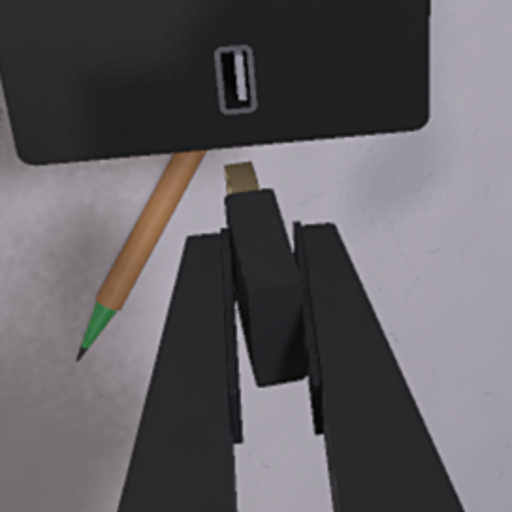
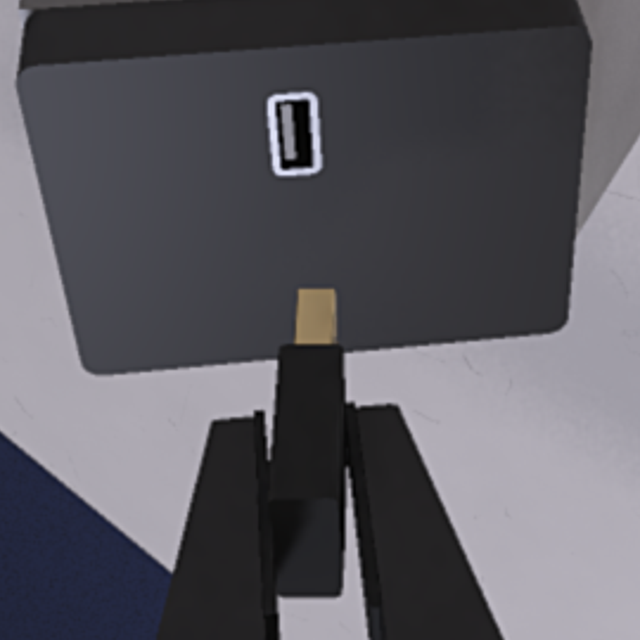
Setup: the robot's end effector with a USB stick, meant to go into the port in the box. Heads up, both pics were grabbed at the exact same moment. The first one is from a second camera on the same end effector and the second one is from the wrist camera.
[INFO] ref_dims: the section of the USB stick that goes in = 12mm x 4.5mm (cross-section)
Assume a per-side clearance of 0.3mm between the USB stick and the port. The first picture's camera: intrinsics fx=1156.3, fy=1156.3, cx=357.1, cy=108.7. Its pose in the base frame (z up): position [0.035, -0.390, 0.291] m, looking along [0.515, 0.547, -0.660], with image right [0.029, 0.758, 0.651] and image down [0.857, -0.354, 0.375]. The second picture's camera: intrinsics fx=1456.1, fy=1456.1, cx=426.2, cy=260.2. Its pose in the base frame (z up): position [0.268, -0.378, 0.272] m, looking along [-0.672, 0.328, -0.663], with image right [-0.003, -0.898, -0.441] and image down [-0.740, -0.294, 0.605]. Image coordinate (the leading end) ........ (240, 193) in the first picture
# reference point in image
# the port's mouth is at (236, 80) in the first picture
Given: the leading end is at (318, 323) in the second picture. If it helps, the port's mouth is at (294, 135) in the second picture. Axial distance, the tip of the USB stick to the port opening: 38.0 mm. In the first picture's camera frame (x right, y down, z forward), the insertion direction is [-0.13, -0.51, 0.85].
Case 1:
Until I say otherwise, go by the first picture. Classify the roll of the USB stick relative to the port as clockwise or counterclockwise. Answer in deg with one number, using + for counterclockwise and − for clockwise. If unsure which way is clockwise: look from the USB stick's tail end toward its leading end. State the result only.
-1

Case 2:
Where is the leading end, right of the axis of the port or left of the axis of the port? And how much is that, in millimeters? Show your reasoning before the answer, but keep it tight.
Leading end at (240, 193), port at (236, 80)
Gap along the axis ≈ 38.0 mm
Pushed straight in, it lands at (232, 77)
Its miss has a component of 3.1 px left
Scale that way ≈ 5.37 px/mm
Offset = 3.1 / 5.37 = 0.6 mm
Final answer: 0.6 mm left

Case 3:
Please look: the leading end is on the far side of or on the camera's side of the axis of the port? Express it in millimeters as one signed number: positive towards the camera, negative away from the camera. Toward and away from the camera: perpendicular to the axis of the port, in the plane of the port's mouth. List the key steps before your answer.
The first picture: leading end at (240, 193), port at (236, 80)
The second picture: leading end at (318, 323), port at (294, 135)
Let g be the gap along the axis, d the offset away from the first picture's camera, and s the offset to the right in the first picture
s ≈ -0.6 mm
In the first picture it looks 18.0 mm out along the axis: 0.49 g + 0.87 d = 18.0
In the second picture it looks 23.4 mm out along the axis: 0.6 g - 0.8 d - 0.03 s = 23.4
Solving: g = 38.0 mm, d = -0.7 mm
Final answer: 0.7

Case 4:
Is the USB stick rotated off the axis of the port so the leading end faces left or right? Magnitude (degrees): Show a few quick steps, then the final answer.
Leading end at (240, 193)
30 mm back along its center line: (272, 315)
If it were straight, that would be at (249, 318)
The difference has a component of 23.7 px right
At about 7.32 px/mm, that's 23.7 / 7.32 = 3.2 mm
Its tail end leans asin(3.2 / 30) = 6° that way, so its leading end points left
Final answer: 6 degrees left
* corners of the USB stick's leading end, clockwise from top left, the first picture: (223, 164), (252, 159), (257, 221), (229, 225)
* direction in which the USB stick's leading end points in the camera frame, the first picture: [-0.23, -0.50, 0.84]
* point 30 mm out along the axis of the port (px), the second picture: (309, 276)
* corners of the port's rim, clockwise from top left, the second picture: (274, 100), (309, 97), (314, 167), (280, 170)
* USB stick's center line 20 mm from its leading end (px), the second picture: (311, 446)
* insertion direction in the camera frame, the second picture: [-0.13, -0.67, 0.73]
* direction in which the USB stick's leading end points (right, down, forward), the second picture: [-0.02, -0.67, 0.74]
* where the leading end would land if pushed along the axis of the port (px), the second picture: (299, 138)

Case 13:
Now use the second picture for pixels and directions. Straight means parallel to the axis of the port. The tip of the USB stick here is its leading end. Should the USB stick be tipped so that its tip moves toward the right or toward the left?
Its tip should move toward the left.

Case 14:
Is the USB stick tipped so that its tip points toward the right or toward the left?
Its tip points toward the right.
